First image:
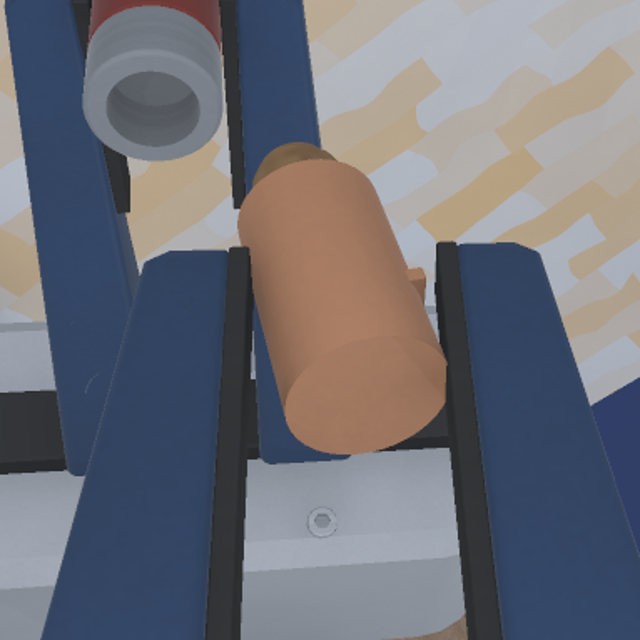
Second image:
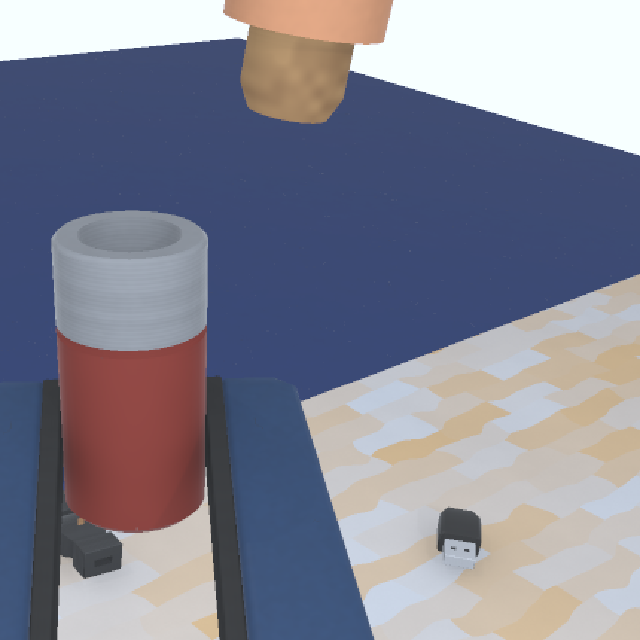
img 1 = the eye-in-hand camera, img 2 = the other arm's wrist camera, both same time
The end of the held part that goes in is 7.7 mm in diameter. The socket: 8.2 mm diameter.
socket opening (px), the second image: (129, 233)
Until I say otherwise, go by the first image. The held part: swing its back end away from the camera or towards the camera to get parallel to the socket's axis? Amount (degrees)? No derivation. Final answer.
away, 1°
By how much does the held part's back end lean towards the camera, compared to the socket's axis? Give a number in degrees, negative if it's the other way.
1
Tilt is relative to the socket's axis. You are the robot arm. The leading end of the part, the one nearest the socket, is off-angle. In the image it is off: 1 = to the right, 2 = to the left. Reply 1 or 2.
2
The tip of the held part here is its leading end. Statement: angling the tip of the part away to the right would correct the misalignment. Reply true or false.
true
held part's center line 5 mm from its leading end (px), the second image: (300, 42)
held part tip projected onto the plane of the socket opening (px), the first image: (288, 105)
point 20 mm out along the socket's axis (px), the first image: (147, 265)
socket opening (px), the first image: (153, 109)
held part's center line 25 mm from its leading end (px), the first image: (364, 384)
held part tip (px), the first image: (293, 171)
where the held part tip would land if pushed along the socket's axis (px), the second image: (281, 231)
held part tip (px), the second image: (287, 112)
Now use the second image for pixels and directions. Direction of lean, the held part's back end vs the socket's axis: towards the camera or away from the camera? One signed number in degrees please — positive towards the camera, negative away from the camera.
-2
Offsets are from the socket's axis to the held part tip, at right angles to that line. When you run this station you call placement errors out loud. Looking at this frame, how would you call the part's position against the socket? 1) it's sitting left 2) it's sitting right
2
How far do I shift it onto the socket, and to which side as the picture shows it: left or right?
11.8 mm to the left
